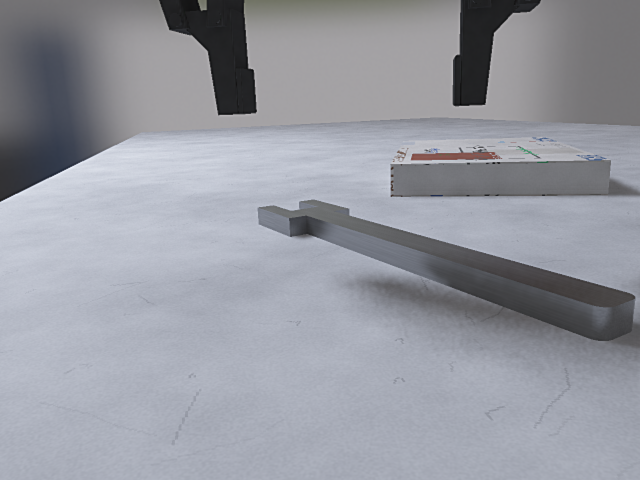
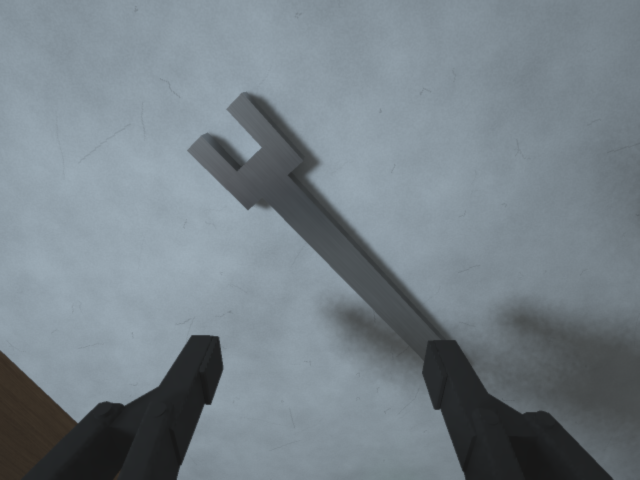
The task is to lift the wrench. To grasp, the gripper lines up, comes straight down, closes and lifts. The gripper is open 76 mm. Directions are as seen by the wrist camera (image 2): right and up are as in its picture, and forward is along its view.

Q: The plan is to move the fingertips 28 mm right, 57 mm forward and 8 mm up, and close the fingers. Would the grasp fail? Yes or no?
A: No
